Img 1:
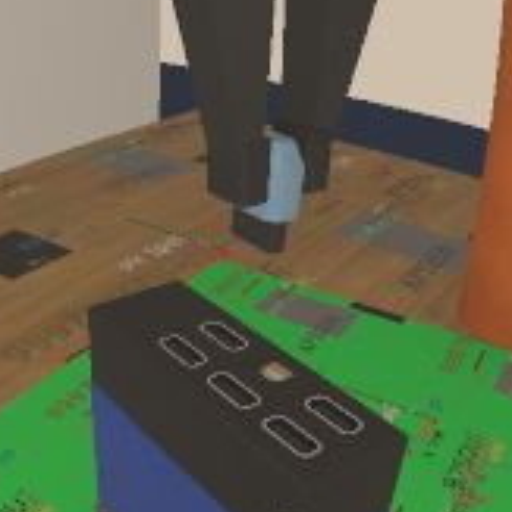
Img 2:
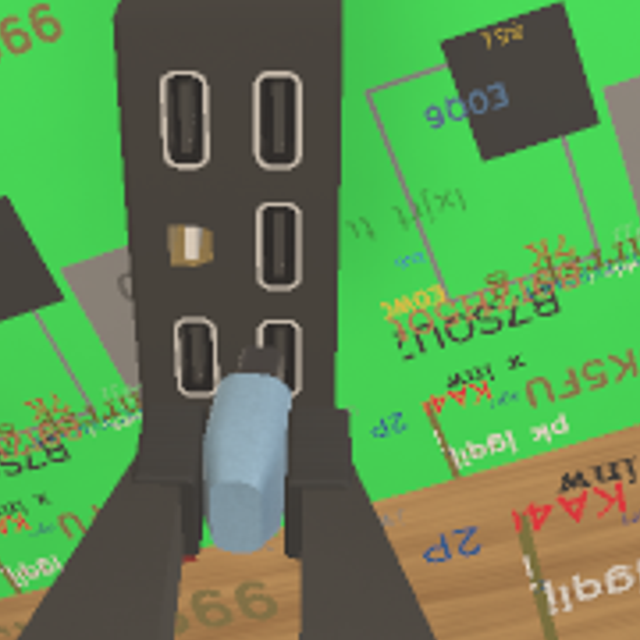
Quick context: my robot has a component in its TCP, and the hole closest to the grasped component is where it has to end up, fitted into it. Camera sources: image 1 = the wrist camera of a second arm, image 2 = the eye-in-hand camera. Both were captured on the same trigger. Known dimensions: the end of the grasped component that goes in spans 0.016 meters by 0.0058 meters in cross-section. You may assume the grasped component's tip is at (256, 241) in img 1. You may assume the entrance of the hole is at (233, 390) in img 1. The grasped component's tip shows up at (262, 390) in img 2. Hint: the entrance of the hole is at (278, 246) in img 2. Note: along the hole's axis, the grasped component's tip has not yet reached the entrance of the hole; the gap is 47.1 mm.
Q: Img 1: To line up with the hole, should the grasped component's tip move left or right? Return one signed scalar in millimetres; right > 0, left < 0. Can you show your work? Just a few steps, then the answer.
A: Tip at (256, 241), hole at (233, 390)
Gap along the axis ≈ 47.1 mm
Pushed straight in, it lands at (245, 396)
Its miss has a component of 12.2 px right
Scale that way ≈ 3.58 px/mm
Offset = 12.2 / 3.58 = 3.4 mm
Answer: -3.4

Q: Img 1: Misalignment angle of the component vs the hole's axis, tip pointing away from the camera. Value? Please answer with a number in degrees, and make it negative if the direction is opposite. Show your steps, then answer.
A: If it were straight, the component would be seen about 66° from end-on
It's seen about 69° from end-on
Its rear end leans 69 - 66 = 3° away from the camera, so its tip points toward the camera
Answer: -3
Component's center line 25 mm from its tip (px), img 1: (269, 143)
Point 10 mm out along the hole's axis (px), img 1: (235, 360)
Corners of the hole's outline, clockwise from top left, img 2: (260, 205), (296, 206), (296, 286), (261, 285)
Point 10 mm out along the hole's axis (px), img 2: (277, 276)
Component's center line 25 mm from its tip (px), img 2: (238, 506)
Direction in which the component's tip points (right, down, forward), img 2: [0.09, -0.53, 0.85]
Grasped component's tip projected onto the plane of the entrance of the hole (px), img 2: (273, 226)

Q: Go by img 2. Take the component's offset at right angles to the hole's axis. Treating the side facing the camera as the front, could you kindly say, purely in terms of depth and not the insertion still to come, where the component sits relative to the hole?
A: In front of it

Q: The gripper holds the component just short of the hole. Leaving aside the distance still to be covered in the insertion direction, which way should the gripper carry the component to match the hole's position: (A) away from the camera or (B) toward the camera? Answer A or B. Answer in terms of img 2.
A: A
